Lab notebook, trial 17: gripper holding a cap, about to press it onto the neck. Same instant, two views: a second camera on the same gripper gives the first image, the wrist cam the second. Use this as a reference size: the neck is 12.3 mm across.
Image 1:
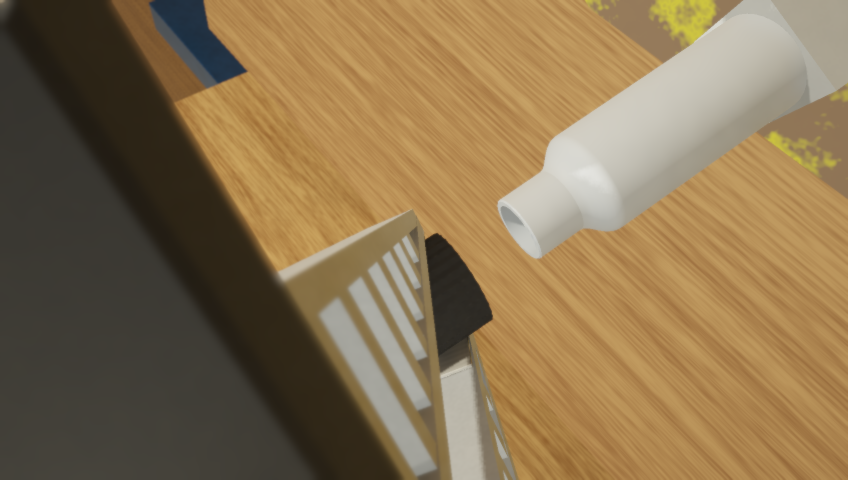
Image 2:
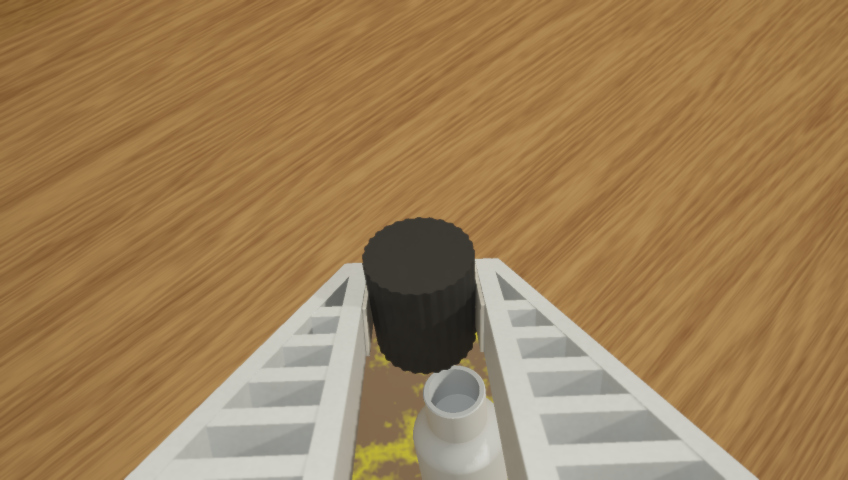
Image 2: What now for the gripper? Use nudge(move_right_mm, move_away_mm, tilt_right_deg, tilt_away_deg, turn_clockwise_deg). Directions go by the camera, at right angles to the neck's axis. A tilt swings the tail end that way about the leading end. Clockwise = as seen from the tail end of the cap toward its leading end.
nudge(3.6, -5.6, -2, 1, 0)
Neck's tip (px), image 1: (518, 230)
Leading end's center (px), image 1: (463, 276)
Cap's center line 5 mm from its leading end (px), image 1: (440, 291)
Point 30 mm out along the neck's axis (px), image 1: (374, 329)
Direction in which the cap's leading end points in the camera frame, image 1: [0.83, -0.53, 0.15]
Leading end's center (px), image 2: (426, 333)
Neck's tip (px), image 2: (453, 390)
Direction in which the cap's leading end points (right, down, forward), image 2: [0.06, 0.73, 0.68]
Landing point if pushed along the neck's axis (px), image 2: (432, 369)
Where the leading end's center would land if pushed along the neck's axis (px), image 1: (514, 241)
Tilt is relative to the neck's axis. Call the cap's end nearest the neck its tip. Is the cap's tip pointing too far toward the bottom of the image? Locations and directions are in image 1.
Yes
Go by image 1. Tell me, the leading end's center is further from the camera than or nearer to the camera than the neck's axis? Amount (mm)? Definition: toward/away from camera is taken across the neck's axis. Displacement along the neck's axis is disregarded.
Further, 7 mm
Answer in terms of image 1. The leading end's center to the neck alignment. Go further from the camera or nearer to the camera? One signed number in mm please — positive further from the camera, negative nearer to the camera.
-7
